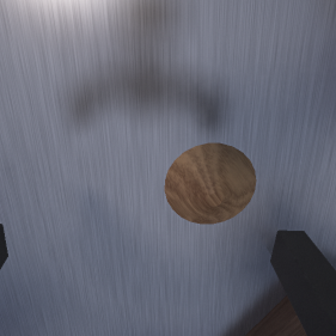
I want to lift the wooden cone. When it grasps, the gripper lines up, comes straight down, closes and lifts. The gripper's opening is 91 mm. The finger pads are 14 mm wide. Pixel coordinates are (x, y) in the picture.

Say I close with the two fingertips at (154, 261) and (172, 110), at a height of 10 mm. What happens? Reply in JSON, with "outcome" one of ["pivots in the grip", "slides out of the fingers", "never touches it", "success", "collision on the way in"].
{"outcome": "never touches it"}
